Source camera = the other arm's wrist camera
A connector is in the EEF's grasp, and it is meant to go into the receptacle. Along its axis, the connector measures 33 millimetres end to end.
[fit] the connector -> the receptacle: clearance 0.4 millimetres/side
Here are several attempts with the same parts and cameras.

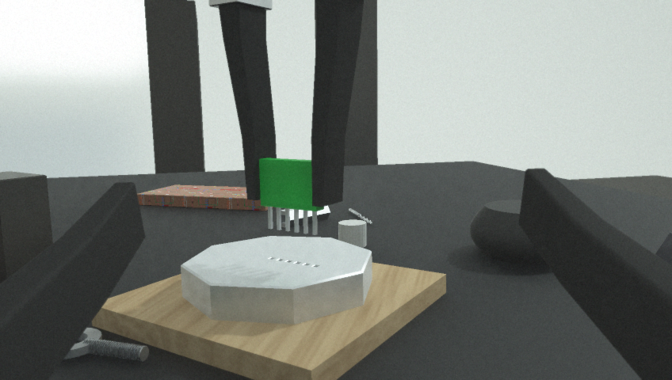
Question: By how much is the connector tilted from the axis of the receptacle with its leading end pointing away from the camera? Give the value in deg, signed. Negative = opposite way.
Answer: 0.0
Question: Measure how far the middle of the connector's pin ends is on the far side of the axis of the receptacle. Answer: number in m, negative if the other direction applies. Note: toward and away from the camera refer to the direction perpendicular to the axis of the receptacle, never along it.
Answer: 0.0000
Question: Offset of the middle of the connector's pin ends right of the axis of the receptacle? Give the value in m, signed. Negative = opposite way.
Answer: 0.0000

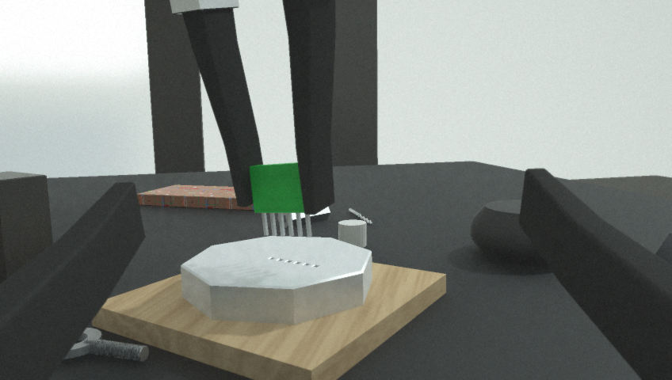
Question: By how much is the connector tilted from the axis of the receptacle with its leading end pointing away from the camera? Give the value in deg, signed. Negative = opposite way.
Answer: -3.3
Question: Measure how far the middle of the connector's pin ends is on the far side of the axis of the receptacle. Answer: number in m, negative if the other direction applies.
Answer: -0.0010
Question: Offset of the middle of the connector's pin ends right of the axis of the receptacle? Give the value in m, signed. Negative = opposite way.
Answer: -0.0023

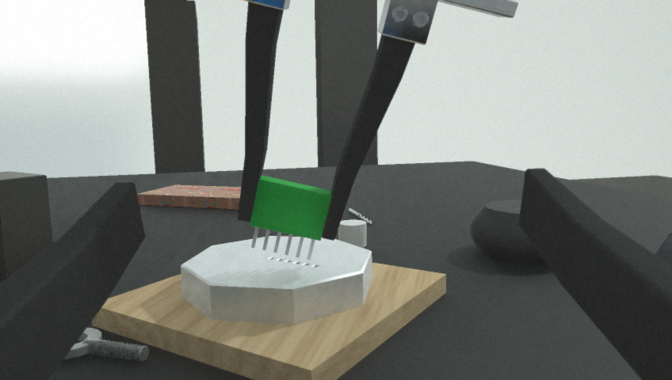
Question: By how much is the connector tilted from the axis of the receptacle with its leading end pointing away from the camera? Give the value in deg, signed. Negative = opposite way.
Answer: 11.7
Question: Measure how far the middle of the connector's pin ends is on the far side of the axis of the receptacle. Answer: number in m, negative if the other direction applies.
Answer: -0.0068
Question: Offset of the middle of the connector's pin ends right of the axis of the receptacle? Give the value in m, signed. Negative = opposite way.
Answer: -0.0054

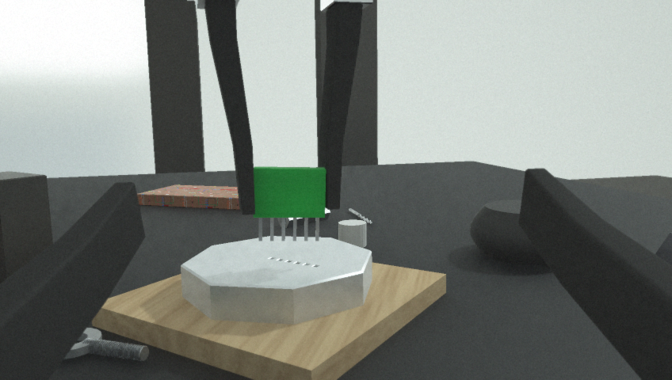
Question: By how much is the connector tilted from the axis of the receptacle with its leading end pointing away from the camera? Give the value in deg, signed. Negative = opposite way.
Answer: 1.5
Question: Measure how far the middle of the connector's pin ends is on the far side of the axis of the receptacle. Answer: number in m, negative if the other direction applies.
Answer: -0.0049
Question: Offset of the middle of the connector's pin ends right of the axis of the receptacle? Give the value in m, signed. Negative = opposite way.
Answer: -0.0016

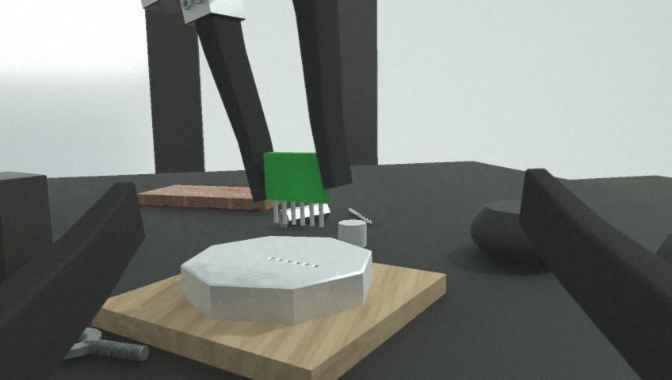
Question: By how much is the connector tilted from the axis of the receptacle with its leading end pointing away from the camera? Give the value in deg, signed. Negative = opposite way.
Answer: -0.8
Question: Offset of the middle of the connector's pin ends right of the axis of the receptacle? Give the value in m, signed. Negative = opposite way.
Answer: 0.0029

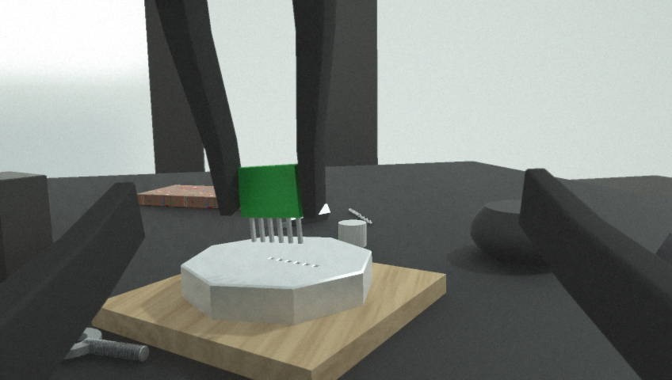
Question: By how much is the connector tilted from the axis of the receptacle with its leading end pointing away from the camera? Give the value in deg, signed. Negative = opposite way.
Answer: -3.1
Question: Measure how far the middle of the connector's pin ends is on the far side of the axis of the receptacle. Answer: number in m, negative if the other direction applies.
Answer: -0.0168
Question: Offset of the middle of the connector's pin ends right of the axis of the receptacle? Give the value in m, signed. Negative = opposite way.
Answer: -0.0070

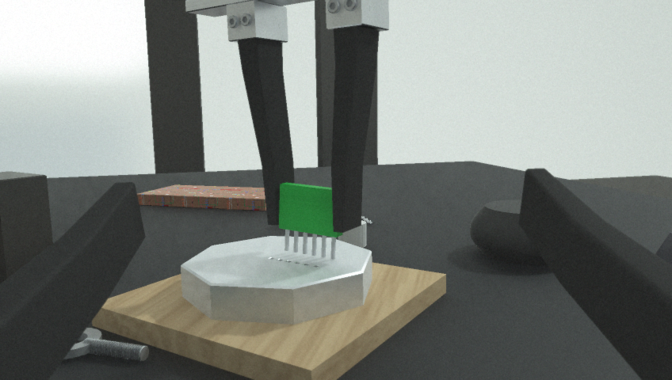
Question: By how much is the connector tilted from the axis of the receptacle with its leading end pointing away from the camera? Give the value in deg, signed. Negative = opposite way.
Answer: 0.3
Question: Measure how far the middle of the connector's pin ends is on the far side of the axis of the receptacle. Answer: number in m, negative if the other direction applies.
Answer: 0.0088
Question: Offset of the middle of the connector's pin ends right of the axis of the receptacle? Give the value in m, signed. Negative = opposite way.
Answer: 0.0077

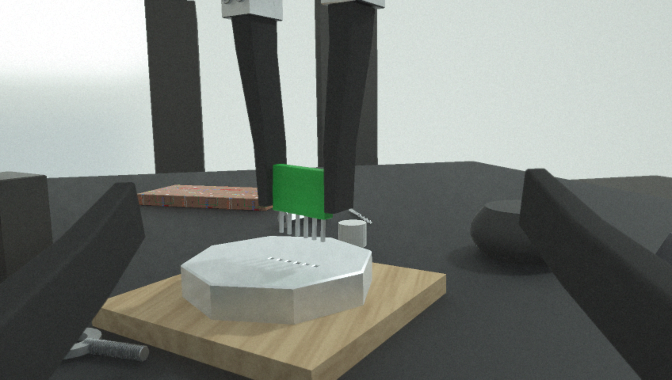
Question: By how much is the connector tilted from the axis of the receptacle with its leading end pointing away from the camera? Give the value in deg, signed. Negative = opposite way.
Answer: 1.8
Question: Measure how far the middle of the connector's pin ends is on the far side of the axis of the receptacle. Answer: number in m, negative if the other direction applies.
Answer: 0.0062
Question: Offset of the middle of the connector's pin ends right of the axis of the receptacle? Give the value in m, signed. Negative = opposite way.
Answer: 0.0042
